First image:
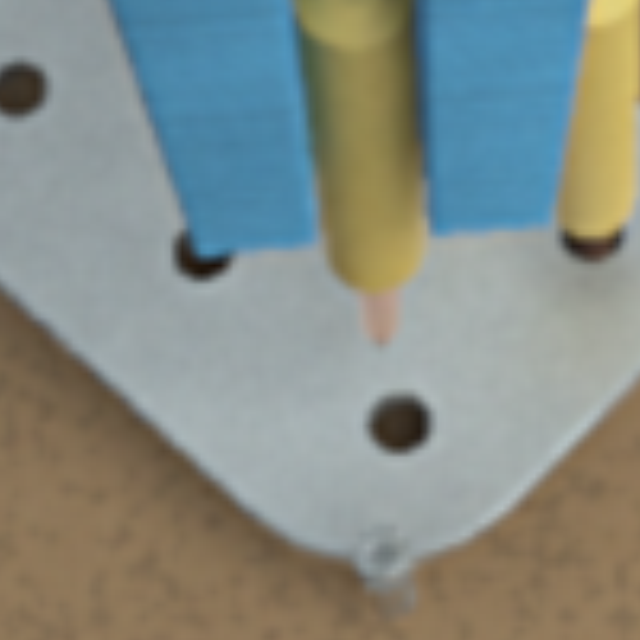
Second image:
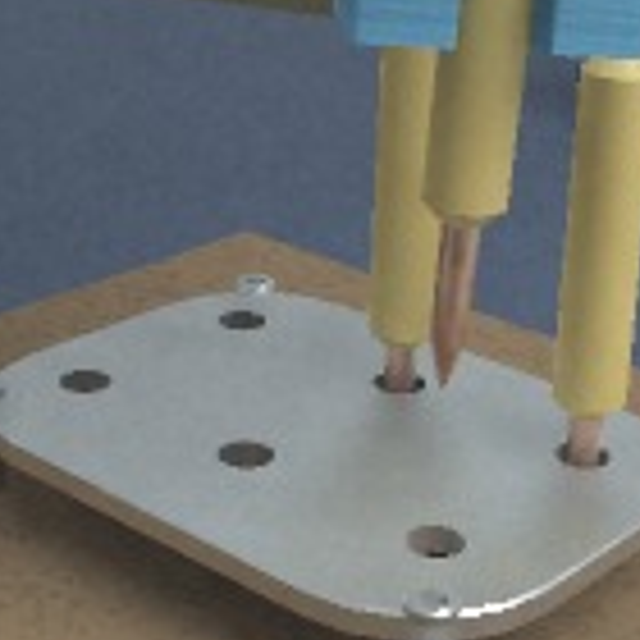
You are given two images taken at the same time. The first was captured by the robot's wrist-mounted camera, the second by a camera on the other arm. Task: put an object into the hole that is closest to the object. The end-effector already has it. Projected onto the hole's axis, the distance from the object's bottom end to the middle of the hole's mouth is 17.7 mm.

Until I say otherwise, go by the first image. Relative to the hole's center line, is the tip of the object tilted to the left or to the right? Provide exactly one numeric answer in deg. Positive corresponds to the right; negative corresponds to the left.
-3
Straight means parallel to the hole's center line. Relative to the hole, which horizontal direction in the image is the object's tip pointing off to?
Left
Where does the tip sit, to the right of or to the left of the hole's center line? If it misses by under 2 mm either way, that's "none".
none
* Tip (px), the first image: (382, 345)
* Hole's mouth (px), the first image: (399, 423)
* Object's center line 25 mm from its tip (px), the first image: (372, 222)
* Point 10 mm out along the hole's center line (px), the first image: (391, 384)
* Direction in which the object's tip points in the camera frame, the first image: [0.03, 0.29, 0.96]
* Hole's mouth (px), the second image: (435, 541)
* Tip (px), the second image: (442, 388)
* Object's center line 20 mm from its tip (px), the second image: (463, 205)
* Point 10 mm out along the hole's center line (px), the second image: (440, 457)
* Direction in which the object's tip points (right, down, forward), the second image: [-0.09, 0.93, 0.35]
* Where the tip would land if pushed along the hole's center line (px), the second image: (432, 538)
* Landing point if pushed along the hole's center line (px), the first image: (397, 417)
